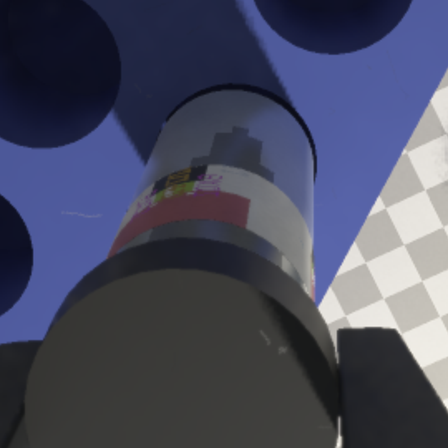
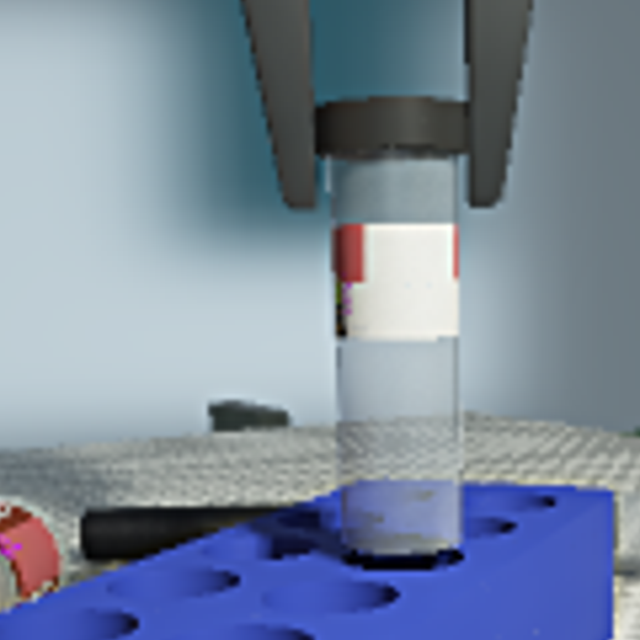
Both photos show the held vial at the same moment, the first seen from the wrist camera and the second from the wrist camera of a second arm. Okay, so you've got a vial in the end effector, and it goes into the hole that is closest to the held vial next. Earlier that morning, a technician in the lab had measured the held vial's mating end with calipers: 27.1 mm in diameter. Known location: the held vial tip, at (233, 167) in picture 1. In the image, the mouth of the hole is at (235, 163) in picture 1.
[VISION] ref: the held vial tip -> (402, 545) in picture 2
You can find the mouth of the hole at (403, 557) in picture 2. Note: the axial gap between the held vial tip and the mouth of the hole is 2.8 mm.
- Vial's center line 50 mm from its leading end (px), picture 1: (212, 269)
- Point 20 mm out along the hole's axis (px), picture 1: (228, 198)
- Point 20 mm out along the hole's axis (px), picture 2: (400, 470)
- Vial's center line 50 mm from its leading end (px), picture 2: (396, 320)
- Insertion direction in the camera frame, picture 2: [0.02, 0.98, 0.20]
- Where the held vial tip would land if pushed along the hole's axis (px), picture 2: (402, 557)
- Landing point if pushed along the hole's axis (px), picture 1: (234, 162)
